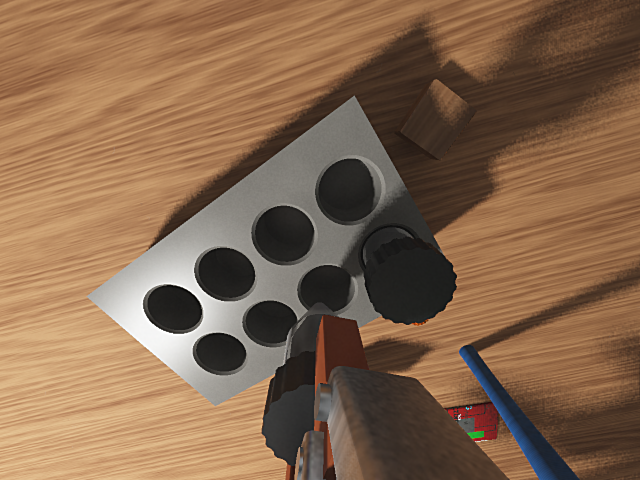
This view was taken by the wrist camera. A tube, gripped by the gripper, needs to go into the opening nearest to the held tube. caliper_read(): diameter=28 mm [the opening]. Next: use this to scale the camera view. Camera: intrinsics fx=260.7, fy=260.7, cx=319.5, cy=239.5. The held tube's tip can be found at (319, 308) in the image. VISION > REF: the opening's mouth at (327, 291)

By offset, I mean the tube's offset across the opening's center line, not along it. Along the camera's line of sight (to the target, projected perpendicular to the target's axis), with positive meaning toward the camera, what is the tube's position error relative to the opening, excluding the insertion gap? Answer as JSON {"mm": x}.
{"mm": -2}
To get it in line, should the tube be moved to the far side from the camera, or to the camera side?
To the camera side, 2 mm.
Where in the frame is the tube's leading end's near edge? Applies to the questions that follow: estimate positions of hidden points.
(319, 302)
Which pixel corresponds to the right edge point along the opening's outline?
(355, 290)
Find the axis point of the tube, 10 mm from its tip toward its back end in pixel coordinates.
(319, 321)
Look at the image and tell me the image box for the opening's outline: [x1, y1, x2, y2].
[300, 266, 355, 314]
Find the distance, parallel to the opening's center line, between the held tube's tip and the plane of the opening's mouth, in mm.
12 mm
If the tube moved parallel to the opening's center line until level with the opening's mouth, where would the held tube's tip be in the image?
(319, 294)
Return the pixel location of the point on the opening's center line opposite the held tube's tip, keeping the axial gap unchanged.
(328, 304)
